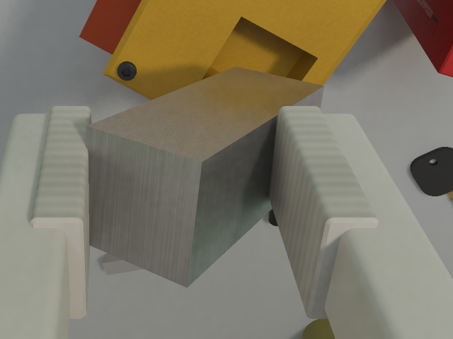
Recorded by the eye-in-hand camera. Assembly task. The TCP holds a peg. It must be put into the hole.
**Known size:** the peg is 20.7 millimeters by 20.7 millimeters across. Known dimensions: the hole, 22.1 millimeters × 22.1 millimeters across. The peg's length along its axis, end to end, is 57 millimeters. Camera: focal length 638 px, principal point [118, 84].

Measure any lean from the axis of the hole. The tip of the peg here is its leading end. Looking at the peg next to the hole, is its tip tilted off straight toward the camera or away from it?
Its tip is tilted off away from the camera.
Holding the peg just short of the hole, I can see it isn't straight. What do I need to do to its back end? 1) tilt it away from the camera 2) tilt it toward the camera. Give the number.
1
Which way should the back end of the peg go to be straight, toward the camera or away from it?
Away from the camera, by 13°.
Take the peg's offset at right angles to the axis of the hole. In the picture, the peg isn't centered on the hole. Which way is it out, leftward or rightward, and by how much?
Rightward, 3.5 mm
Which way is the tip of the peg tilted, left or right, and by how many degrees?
Right, 22 degrees
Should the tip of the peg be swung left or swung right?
It should be swung left.
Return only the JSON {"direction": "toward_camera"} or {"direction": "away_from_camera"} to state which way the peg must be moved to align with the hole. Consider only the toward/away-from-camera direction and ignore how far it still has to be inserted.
{"direction": "toward_camera"}
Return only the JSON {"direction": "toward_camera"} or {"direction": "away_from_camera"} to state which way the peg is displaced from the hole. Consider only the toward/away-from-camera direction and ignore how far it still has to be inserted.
{"direction": "away_from_camera"}
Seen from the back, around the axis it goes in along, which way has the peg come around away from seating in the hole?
Counterclockwise
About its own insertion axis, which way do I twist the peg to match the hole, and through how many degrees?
Clockwise, through 26 degrees.
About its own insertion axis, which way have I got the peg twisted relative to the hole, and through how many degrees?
Counterclockwise, through 26 degrees.
